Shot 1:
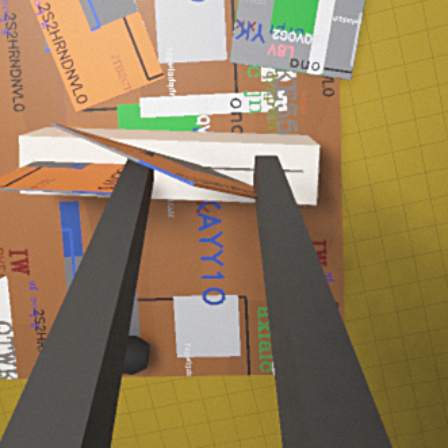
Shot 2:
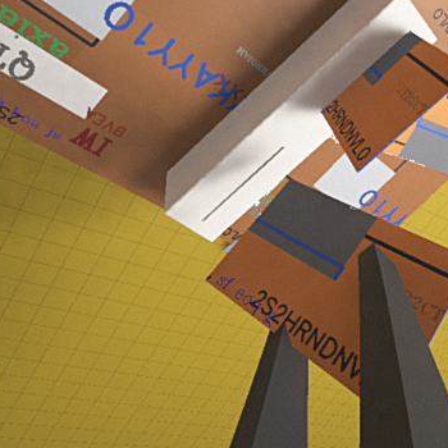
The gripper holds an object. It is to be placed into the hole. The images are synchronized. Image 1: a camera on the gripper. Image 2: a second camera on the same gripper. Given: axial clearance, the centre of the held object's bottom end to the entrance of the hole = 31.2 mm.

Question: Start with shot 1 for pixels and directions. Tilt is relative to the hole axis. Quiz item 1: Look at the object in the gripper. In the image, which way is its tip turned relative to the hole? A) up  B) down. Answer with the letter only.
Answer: B
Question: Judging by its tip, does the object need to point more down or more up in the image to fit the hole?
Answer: up
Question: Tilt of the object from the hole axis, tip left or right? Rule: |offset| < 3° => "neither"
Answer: Right
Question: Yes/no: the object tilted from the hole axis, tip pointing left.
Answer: No
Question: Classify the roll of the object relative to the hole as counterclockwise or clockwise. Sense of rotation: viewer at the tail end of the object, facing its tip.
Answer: Clockwise
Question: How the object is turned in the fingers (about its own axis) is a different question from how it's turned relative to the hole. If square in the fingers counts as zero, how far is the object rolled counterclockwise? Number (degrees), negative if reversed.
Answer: -21
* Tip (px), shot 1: (249, 185)
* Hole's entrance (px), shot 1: (246, 169)
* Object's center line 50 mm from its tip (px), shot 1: (185, 169)
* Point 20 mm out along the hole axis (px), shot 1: (248, 179)
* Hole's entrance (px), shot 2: (242, 184)
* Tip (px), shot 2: (250, 226)
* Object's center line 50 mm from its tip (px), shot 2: (343, 280)
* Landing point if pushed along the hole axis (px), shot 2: (242, 184)
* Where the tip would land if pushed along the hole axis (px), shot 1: (246, 169)
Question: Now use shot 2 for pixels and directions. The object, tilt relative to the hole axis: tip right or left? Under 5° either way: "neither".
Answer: Left
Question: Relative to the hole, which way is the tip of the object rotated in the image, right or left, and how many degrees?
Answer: Left, 34 degrees
